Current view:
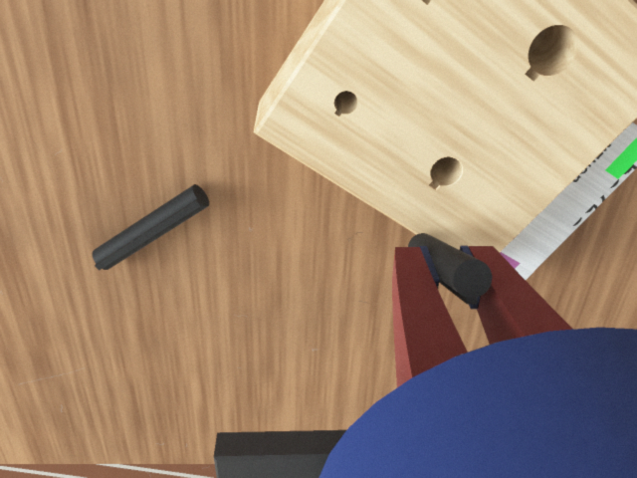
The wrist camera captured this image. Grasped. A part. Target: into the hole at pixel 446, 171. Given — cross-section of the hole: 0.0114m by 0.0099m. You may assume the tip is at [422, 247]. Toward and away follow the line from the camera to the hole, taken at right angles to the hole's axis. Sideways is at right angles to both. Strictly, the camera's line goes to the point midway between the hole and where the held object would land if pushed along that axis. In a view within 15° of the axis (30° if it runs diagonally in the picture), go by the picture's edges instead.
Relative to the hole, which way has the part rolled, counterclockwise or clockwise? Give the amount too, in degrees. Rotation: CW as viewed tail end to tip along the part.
34.6° counterclockwise
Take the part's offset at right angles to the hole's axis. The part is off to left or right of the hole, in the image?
Left
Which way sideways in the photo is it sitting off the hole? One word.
left
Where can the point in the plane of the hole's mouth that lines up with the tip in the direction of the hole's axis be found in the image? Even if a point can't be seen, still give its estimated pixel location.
[420, 242]
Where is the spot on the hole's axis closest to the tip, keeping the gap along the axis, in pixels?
[448, 175]
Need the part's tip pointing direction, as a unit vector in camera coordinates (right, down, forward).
[-0.05, -0.14, 0.99]
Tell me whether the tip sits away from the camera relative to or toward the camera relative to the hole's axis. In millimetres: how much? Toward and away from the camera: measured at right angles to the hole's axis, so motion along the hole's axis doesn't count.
20.7 mm away
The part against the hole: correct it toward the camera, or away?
toward the camera
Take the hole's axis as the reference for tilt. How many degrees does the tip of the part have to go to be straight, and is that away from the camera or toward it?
20.7°, toward the camera
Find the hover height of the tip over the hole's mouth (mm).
3.0
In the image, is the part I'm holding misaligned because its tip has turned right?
No
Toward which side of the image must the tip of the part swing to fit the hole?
Right
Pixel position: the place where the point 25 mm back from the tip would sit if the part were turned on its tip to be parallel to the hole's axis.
[438, 292]
